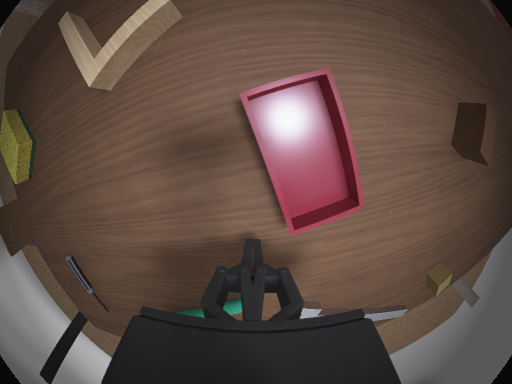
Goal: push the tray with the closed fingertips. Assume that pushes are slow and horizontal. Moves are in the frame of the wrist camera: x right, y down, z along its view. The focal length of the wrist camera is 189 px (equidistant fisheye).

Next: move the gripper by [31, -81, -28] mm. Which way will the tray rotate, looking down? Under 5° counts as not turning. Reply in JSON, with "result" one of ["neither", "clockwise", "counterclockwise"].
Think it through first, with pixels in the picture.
The push goes from [252, 247] to [295, 145].
In the picture, it goes mostly up.
The center of mass is at [306, 152].
The push's line passes left of the center of mass.
Pushing up, left of the center of mass, turns it clockwise.
Answer: {"result": "clockwise"}
